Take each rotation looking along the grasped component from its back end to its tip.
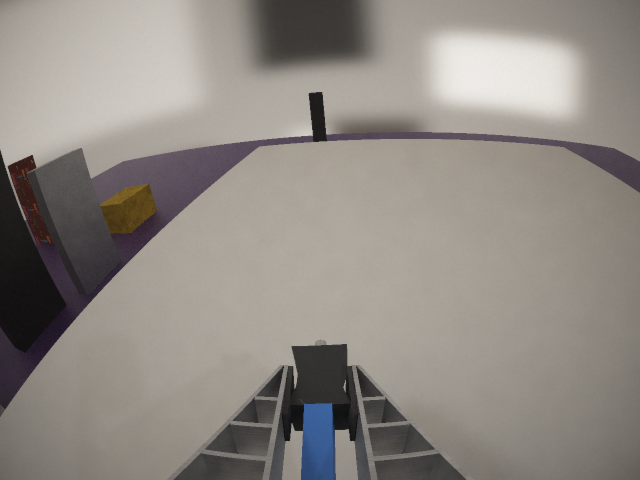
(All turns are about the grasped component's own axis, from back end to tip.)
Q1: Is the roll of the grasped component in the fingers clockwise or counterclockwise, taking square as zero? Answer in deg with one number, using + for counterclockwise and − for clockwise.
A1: 4.3
